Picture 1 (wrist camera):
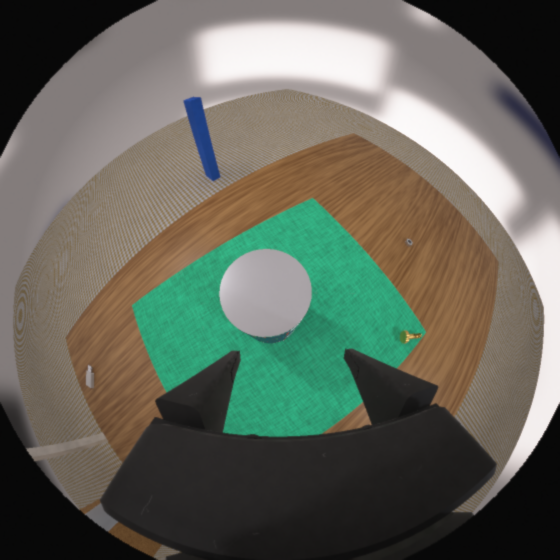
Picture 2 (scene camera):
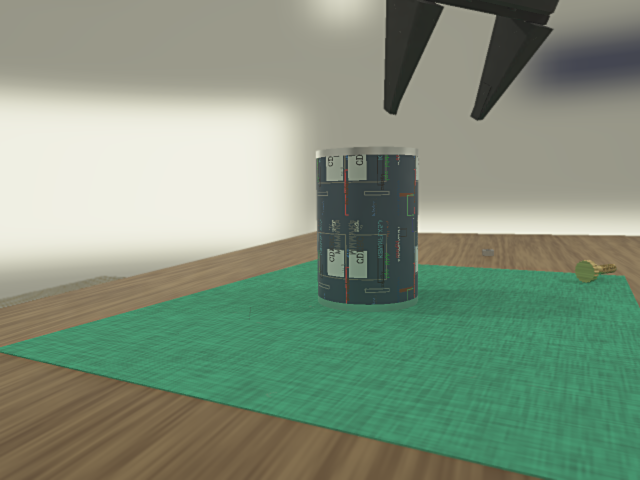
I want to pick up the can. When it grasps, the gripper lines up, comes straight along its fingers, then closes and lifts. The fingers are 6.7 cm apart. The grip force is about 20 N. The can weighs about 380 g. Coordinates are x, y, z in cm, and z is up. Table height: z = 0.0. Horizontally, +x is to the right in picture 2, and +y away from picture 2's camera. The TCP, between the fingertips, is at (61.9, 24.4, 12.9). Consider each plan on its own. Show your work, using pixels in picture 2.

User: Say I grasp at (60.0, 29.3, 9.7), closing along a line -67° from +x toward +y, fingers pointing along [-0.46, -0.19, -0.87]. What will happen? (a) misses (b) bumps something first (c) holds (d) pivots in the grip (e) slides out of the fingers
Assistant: Open fingertips: (373, 171) and (419, 167)
Their height above the table: 9.7 cm
Way in: clear.
The fingers overlap it by 1.7 cm from their tips.
They meet a corner or a slope.
That's too steep for friction to hold.
Answer: e

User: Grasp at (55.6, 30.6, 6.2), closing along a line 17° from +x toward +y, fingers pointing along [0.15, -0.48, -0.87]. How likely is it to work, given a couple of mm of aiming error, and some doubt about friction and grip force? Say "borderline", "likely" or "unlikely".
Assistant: Open fingertips: (295, 216) and (376, 214)
Their height above the table: 6.2 cm
Way in: a finger hits the can at (376, 205).
Answer: unlikely

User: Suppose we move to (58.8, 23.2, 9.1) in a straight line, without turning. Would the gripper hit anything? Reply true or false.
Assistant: Path of the gripper's tip: (435, 115) to (389, 174)
Height above the table: 12.9 cm to 9.1 cm
Nothing is in the way.
Answer: false

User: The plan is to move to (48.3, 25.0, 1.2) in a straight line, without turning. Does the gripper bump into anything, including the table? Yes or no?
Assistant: Path of the gripper's tip: (435, 115) to (233, 294)
Height above the table: 12.9 cm to 1.2 cm
After 4.8 cm, a finger hits the can at (416, 163).
Answer: Yes

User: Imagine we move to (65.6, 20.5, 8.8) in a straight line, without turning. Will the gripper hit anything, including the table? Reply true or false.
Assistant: Path of the gripper's tip: (435, 115) to (513, 176)
Height above the table: 12.9 cm to 8.8 cm
Nothing is in the way.
Answer: false
